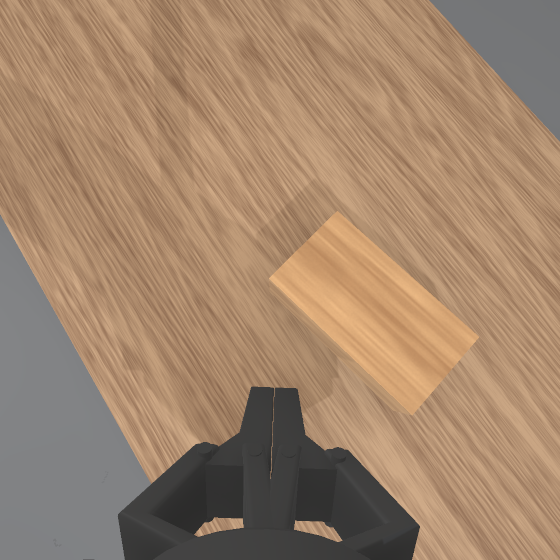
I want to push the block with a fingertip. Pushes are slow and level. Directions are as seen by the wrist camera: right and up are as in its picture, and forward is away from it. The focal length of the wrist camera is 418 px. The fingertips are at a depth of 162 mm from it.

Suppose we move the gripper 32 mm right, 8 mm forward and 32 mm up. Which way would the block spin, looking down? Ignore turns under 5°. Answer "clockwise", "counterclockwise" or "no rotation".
no rotation
